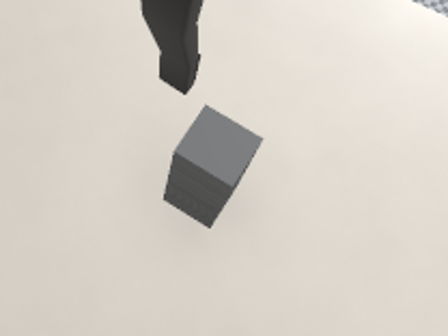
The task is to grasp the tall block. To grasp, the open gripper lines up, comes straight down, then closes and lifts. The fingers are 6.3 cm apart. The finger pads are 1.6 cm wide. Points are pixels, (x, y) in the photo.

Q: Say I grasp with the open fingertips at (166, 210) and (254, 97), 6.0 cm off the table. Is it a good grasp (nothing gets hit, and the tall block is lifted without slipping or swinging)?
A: Yes.
